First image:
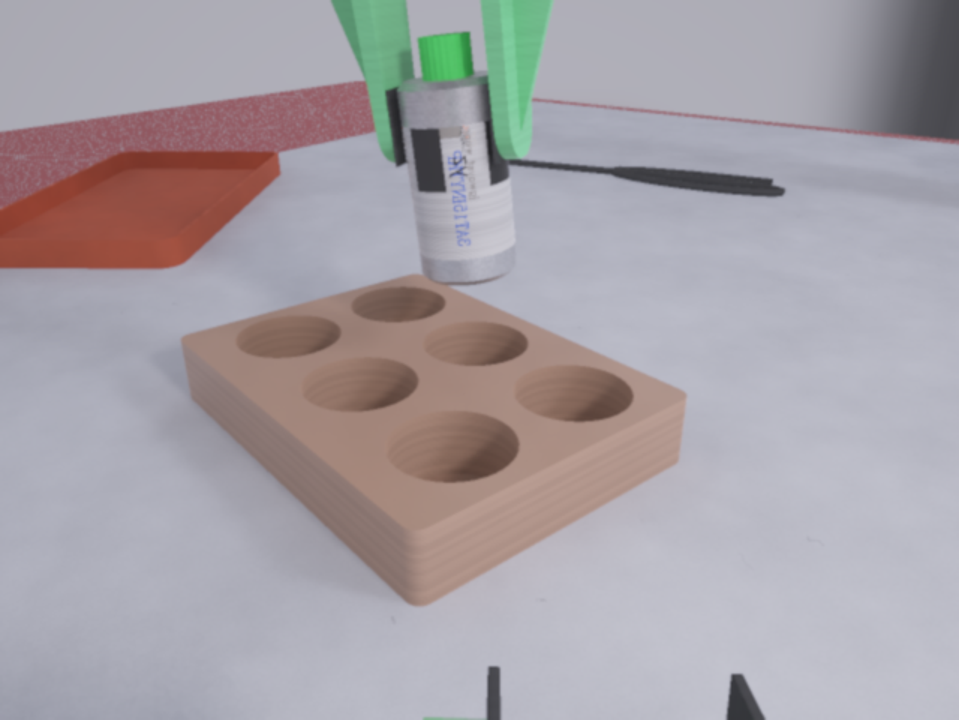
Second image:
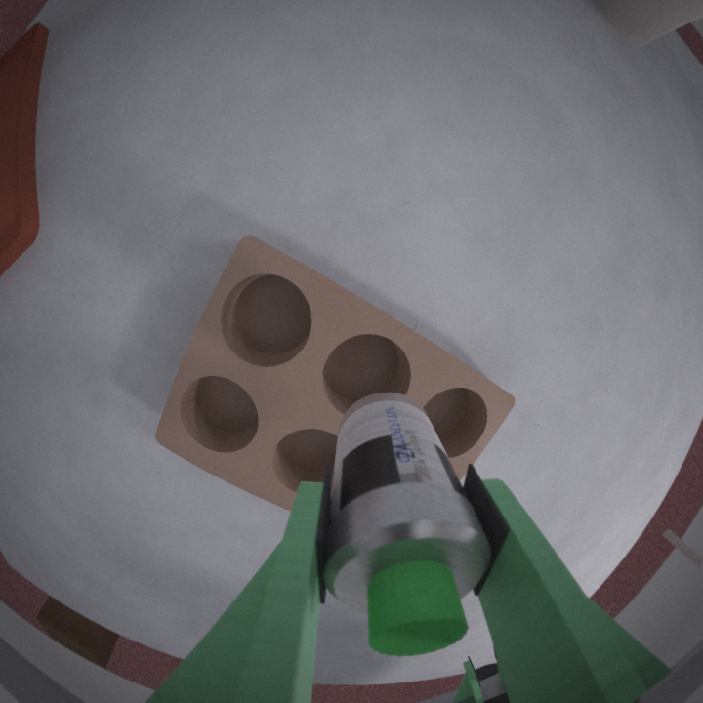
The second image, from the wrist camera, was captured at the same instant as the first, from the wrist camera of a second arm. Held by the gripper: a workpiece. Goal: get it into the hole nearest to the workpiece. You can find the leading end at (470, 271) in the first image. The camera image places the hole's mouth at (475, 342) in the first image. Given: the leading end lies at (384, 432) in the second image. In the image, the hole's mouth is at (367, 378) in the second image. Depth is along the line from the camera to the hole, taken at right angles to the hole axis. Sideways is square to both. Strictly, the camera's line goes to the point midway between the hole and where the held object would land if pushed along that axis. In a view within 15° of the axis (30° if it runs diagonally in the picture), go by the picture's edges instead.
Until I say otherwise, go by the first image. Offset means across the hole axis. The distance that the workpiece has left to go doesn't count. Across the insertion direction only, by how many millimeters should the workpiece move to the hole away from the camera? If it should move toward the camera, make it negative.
+10.0 mm
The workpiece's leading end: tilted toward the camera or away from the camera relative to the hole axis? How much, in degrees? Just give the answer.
2 degrees toward
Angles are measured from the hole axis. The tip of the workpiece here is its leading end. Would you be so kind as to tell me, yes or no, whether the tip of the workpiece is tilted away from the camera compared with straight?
No
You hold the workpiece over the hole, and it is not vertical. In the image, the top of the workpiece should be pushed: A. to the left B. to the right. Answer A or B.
B
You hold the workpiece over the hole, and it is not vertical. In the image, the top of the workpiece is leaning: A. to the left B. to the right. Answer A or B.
A
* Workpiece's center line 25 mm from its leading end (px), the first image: (461, 198)
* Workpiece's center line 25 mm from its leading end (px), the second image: (391, 474)
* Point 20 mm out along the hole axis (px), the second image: (375, 395)
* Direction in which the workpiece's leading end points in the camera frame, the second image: [0.01, -0.23, 0.97]
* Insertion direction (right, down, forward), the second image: [-0.09, -0.22, 0.97]
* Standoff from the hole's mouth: 30.8 mm
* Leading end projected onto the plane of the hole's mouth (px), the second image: (370, 400)
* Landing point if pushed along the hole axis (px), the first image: (470, 354)
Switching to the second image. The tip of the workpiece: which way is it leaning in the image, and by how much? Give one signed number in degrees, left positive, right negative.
-6°
